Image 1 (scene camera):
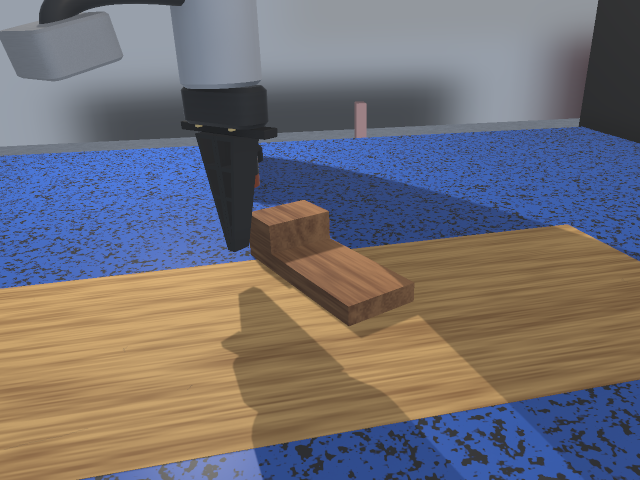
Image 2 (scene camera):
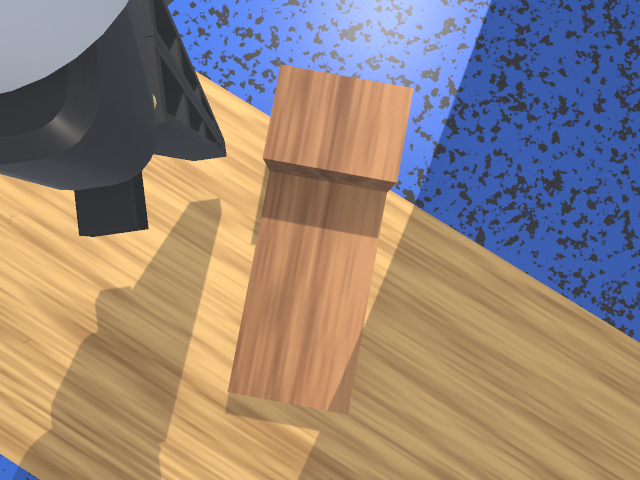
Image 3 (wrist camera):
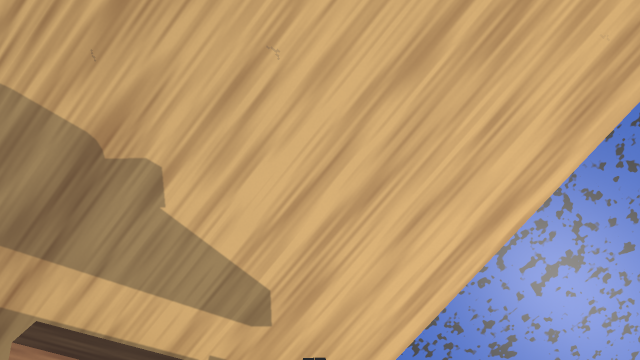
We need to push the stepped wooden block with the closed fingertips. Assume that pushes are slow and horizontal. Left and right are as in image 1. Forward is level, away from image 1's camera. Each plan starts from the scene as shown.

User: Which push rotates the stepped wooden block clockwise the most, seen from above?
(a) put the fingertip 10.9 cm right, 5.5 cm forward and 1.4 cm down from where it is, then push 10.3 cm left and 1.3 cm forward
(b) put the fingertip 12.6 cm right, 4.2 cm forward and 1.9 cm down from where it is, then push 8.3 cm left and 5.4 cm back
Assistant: (b)

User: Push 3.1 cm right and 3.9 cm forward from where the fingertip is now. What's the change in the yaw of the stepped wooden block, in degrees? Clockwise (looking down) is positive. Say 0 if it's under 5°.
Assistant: 21

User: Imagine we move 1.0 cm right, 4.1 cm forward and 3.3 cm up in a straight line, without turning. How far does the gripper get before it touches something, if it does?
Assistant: All the way

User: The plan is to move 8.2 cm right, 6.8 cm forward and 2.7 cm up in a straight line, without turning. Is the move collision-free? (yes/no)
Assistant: no

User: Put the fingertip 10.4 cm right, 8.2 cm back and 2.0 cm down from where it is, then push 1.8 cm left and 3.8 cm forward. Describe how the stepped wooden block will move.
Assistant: It slides along with almost no turn.

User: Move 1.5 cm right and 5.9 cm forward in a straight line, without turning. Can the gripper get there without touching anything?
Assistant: No.

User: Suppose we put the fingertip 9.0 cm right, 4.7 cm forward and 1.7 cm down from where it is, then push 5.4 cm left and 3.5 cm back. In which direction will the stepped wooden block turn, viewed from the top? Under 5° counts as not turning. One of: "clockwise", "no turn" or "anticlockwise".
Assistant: anticlockwise

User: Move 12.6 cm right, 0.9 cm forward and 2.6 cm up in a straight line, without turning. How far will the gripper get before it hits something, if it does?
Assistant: All the way

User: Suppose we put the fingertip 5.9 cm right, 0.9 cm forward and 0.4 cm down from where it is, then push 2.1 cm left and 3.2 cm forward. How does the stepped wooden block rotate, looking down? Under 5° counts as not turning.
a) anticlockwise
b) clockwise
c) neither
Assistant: c

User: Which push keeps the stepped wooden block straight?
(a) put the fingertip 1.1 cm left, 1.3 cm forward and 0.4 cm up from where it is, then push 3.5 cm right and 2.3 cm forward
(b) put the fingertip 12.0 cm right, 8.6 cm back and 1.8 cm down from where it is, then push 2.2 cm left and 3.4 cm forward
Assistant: (b)
